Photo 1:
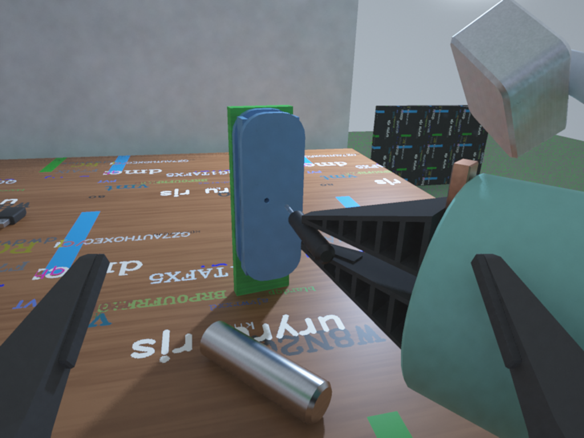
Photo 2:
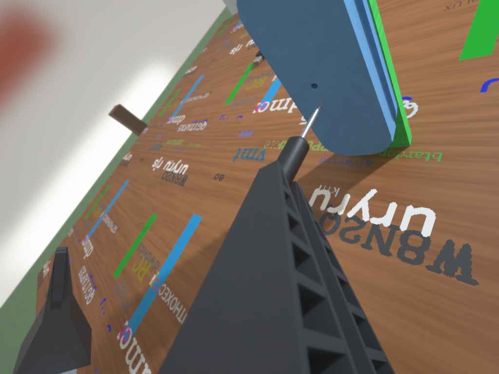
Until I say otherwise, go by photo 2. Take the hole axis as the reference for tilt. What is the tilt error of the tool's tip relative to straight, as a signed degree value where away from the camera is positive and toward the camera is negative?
-3°

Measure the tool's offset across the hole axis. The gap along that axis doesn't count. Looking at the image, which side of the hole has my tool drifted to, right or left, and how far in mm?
Right, 6 mm

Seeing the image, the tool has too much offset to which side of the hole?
The right

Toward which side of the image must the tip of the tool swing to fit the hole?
Left

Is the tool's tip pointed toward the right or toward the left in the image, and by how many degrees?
Toward the right, 7°

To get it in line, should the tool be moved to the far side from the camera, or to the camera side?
To the far side from the camera, 5 mm.

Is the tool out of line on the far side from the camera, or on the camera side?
On the camera side, 5 mm.
